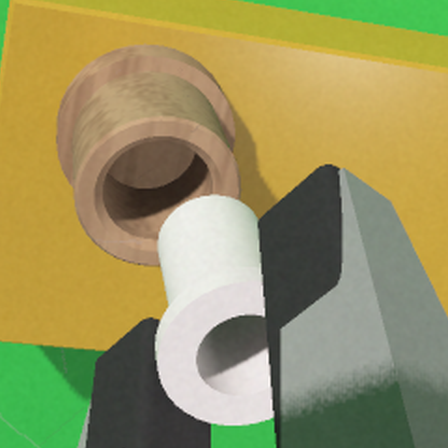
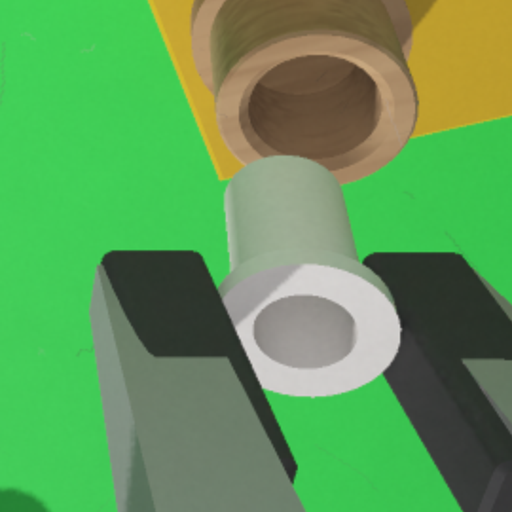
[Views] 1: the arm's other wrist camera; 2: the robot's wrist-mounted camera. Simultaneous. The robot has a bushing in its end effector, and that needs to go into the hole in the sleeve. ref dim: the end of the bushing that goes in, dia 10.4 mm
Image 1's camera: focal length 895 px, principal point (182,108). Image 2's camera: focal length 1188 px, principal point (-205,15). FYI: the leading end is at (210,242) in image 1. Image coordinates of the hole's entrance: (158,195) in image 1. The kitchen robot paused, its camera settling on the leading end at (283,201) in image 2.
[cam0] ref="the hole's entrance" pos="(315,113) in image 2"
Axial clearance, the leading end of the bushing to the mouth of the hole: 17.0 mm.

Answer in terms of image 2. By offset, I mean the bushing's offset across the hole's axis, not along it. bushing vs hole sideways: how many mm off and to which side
4 mm, left

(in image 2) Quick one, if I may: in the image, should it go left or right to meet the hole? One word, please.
right

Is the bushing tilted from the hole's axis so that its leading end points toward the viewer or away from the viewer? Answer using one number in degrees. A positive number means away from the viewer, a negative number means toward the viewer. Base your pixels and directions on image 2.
0

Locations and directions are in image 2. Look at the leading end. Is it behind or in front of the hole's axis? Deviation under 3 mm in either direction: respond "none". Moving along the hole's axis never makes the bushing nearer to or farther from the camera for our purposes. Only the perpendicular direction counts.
none
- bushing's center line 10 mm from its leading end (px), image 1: (228,301)
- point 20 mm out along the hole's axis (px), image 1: (180,292)
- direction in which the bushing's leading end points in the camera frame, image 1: [-0.13, -0.38, 0.92]
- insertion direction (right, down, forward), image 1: [-0.13, -0.38, 0.92]
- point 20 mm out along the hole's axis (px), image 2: (342,232)
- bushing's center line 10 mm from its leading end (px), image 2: (294,271)
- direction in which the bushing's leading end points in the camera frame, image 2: [0.25, -0.47, 0.85]
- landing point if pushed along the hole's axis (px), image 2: (267,104)
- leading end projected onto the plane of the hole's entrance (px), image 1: (187,166)
